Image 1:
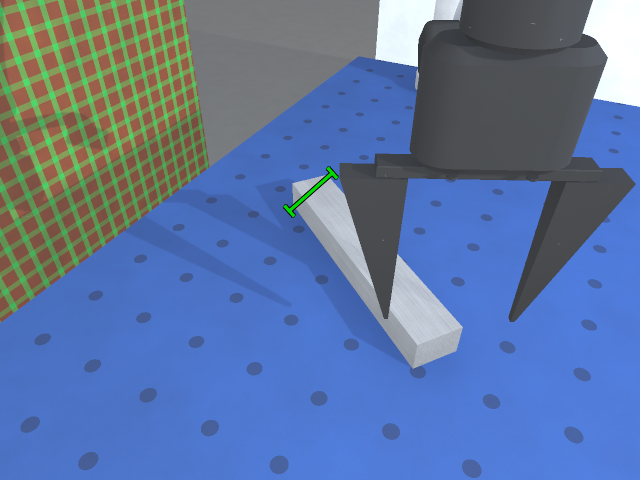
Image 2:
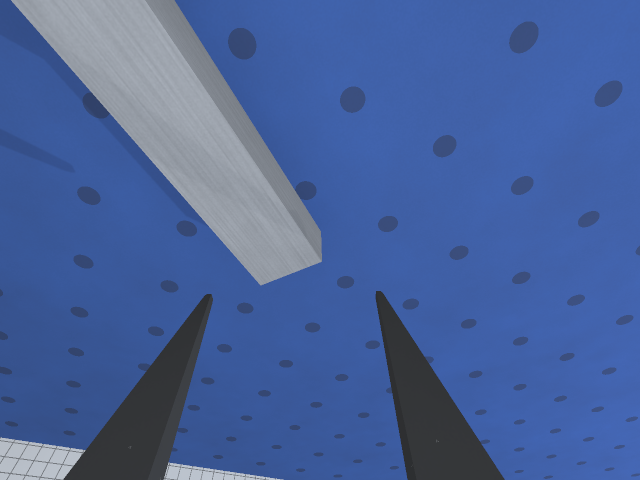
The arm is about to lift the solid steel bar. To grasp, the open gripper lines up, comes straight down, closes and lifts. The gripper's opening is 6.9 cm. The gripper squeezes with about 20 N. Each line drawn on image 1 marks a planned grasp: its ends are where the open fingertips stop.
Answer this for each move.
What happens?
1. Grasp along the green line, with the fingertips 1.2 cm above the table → It slips out as the fingers close.
